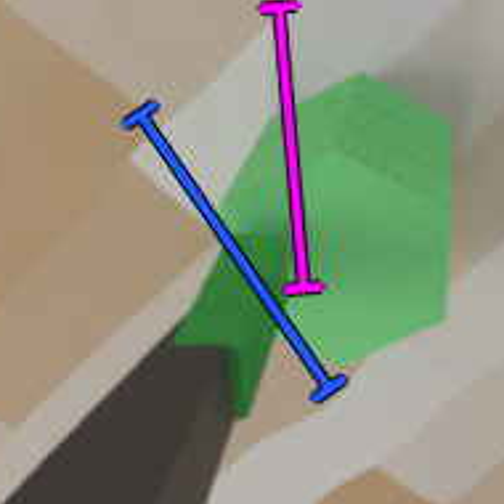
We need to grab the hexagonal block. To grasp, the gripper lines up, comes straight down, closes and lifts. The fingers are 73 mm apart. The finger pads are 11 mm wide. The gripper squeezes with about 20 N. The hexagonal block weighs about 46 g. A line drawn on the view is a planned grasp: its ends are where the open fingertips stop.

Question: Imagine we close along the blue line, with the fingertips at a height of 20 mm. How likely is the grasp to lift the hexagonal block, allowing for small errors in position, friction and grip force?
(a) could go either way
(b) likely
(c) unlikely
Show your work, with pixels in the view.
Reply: Open fingertips: [140, 114] and [329, 388]
Way in: clear.
The fingers overlap it by 19 mm from their tips.
They only catch its edge, so the first finger pushes it aside.
Answer: c
